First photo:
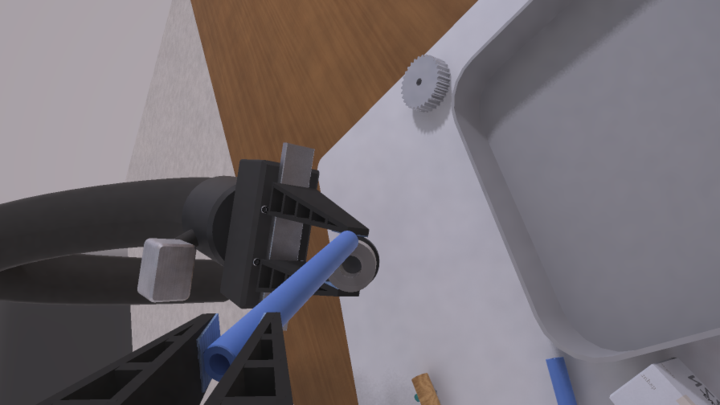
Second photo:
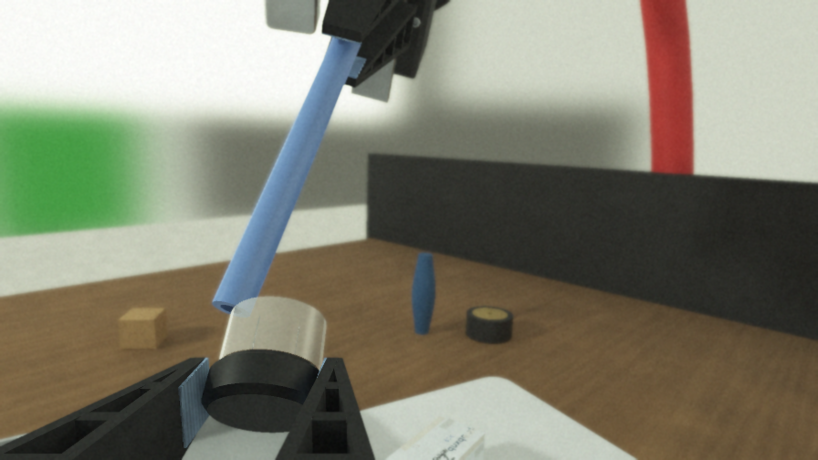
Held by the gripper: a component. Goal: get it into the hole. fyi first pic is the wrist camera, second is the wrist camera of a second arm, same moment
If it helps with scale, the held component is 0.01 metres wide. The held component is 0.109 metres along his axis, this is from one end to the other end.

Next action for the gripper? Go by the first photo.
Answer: Tilt the component's rear end 12° right and 11° up in the image, pivoting on its tip. Shift the component 0.9 mm right and 12.4 mm down in the image. Then guide it straight in.
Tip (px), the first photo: [348, 241]
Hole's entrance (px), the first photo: [350, 266]
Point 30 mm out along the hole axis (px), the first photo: [344, 276]
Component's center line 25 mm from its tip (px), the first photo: [331, 257]
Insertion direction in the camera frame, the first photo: [0.06, 0.00, 1.00]
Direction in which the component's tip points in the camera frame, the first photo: [0.26, -0.19, 0.95]
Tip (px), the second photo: [231, 309]
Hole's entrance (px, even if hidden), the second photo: [279, 321]
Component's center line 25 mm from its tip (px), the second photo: [266, 227]
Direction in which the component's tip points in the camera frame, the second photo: [-0.22, 0.84, -0.49]
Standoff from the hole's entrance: 2.0 mm
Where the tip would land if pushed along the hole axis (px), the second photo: [229, 316]
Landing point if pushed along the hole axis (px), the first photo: [348, 240]
